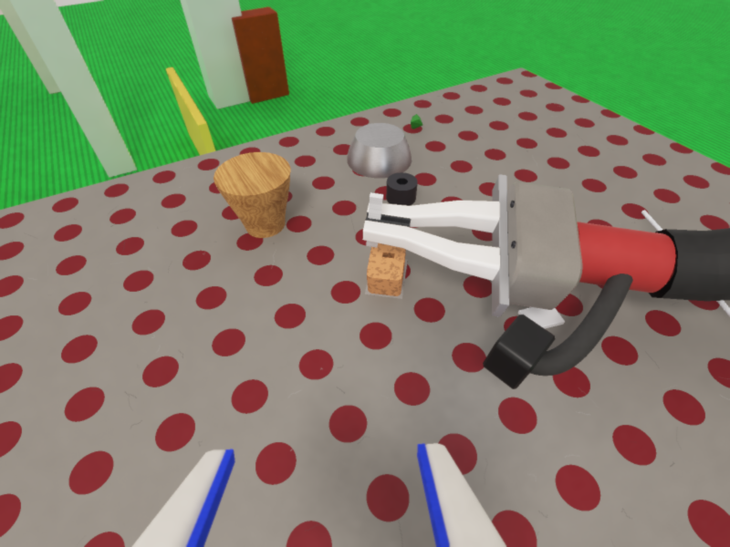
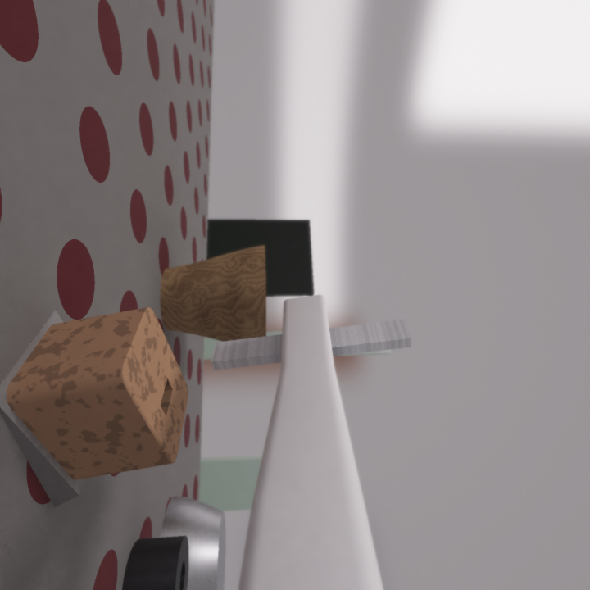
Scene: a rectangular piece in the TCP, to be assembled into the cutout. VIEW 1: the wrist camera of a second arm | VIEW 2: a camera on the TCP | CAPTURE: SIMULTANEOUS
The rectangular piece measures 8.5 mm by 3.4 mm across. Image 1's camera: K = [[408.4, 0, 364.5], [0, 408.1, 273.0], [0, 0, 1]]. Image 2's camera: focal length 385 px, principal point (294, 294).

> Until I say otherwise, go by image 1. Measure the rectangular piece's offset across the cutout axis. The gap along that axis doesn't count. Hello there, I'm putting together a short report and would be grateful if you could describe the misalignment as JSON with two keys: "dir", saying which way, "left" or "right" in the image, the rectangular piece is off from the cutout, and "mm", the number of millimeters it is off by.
{"dir": "left", "mm": 12.8}
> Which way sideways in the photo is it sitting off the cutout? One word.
left
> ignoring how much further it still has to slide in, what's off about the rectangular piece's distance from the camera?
it's too far
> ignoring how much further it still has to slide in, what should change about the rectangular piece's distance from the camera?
make it closer
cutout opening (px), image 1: (388, 255)
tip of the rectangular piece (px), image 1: (372, 244)
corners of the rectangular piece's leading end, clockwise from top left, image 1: (367, 242), (377, 244), (377, 247), (366, 245)
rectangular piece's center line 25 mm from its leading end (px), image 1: (373, 225)
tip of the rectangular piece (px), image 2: (214, 356)
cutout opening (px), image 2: (166, 397)
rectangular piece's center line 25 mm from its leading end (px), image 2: (297, 346)
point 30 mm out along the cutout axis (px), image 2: (275, 378)
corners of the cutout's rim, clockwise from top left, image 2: (167, 378), (172, 389), (166, 416), (160, 405)
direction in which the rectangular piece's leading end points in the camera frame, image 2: [-0.99, 0.13, 0.08]
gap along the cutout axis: 12.3 mm
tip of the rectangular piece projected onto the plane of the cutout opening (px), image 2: (174, 363)
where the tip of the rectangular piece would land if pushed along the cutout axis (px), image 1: (372, 253)
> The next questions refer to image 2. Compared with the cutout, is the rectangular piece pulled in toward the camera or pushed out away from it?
Pushed out
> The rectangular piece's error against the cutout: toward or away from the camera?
Away
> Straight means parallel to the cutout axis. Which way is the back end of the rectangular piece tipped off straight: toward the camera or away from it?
The back end is tipped toward the camera.
